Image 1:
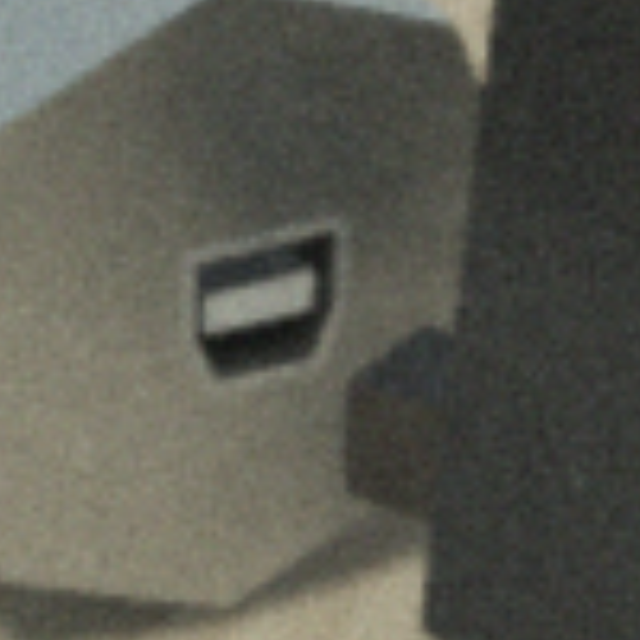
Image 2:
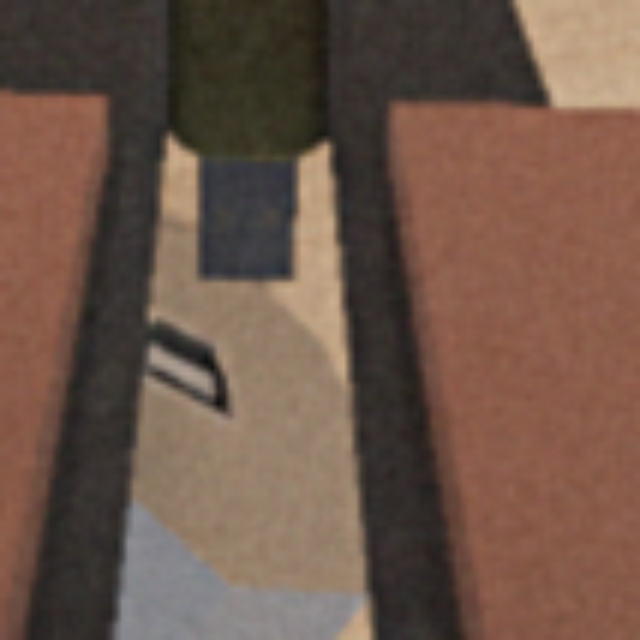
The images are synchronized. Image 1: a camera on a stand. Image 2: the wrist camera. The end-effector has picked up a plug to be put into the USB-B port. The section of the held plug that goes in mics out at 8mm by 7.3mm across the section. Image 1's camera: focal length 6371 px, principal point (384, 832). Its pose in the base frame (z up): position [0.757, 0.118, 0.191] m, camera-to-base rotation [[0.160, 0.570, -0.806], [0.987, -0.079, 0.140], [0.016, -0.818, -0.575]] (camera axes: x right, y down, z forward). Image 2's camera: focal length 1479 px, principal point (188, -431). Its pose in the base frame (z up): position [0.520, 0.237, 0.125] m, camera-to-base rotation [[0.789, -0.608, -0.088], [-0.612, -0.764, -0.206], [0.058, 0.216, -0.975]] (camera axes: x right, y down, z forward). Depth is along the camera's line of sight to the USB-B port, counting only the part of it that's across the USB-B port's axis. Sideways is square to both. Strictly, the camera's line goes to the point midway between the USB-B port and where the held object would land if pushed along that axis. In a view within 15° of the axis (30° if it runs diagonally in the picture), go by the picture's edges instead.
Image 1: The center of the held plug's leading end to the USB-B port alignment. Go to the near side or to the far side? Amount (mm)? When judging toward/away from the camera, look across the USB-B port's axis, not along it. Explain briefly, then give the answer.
Image 1: leading end at (376, 412), USB-B port at (265, 309)
Image 2: leading end at (246, 254), USB-B port at (186, 363)
Let g be the gap along the axis, d the offset away from image 1's camera, and s the offset to the right in image 1
s ≈ 0.3 mm
In image 1 it looks 7.9 mm out along the axis: 0.64 g + 0.77 d = 7.9
In image 2 it looks -1.4 mm across the axis (right is positive): -0.91 d - 0.41 s = -1.4
Solving: g = 10.7 mm, d = 1.4 mm
Answer: 1.4 mm to the near side
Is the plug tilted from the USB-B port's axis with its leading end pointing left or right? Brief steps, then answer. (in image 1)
Leading end at (376, 412)
10 mm back along its center line: (547, 470)
If it were straight, that would be at (468, 504)
The difference has a component of 80.7 px right
At about 19.66 px/mm, that's 80.7 / 19.66 = 4.1 mm
Its back end leans asin(4.1 / 10) = 24° that way, so its leading end points left
Answer: Left
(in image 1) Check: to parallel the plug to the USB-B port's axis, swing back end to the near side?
Yes
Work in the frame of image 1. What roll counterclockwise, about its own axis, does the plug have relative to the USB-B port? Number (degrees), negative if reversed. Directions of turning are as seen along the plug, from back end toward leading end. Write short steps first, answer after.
Across its leading end, its midline runs from (370, 474) to (383, 349)
Matched to the USB-B port, that would run from (373, 471) to (380, 353)
So it's rolled about 7° clockwise
Answer: -7
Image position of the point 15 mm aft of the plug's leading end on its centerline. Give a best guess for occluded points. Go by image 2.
(248, 86)
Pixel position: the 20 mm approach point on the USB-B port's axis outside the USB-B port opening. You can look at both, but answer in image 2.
(322, 180)
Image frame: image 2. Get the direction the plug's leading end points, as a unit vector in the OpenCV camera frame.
[0.00, 0.98, 0.18]
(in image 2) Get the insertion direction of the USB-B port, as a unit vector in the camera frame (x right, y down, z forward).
[-0.55, 0.82, 0.15]
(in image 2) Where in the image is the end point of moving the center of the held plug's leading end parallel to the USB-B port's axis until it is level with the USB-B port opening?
(175, 350)
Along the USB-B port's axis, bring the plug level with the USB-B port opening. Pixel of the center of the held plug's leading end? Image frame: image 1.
(283, 318)
